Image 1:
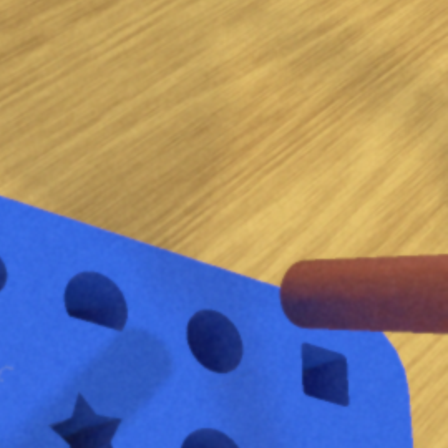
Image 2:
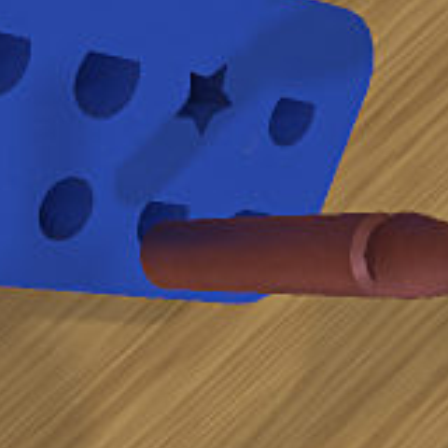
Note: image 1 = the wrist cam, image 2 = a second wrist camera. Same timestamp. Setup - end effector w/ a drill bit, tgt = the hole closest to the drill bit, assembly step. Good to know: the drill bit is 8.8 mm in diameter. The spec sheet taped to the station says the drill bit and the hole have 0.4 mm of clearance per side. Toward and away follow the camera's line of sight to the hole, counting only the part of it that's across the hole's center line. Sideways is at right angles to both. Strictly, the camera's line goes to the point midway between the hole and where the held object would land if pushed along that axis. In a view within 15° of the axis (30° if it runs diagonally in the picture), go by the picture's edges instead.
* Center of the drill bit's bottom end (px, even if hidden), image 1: [301, 294]
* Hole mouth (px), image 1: [214, 341]
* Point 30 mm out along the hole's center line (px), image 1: [369, 259]
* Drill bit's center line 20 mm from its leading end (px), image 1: [432, 294]
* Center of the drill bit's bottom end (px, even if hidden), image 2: [162, 254]
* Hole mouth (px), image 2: [66, 209]
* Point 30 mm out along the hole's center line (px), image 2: [228, 289]
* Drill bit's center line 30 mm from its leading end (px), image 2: [371, 255]
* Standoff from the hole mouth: 18.6 mm
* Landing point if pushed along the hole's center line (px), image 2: [68, 208]
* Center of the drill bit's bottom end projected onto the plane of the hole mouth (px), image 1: [212, 341]

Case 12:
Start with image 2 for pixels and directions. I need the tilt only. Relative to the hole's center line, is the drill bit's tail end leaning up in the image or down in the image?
Up

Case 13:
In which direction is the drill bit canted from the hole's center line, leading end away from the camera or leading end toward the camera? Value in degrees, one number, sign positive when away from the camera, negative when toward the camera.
11

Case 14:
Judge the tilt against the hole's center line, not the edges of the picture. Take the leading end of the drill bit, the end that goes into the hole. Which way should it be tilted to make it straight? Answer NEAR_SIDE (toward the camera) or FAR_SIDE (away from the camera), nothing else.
NEAR_SIDE
